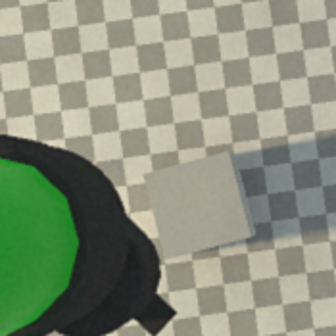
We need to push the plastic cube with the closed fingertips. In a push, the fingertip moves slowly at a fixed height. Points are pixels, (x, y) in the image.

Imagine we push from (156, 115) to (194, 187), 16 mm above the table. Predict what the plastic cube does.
It slides along with almost no turn.

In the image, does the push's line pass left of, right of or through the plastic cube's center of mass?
Through it
